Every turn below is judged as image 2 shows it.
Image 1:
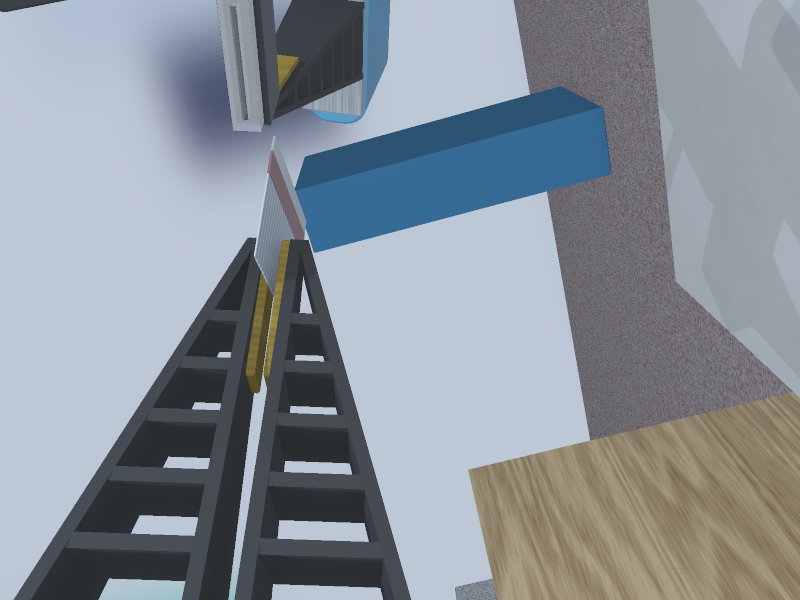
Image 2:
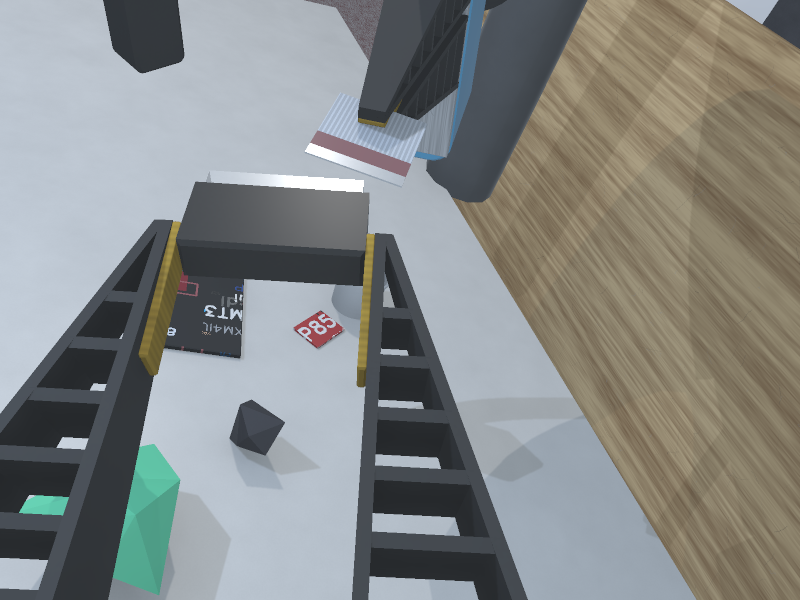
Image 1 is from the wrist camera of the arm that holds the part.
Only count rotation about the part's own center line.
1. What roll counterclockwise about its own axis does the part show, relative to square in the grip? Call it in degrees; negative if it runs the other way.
-10

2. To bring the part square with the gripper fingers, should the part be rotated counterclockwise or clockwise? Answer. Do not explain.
Counterclockwise
